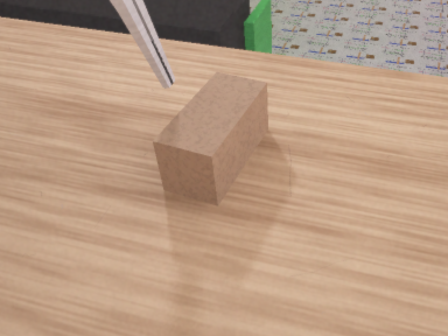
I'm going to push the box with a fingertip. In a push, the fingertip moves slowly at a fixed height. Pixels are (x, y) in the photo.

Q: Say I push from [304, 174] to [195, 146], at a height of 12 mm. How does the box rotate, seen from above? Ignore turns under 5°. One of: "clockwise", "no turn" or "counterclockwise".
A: clockwise
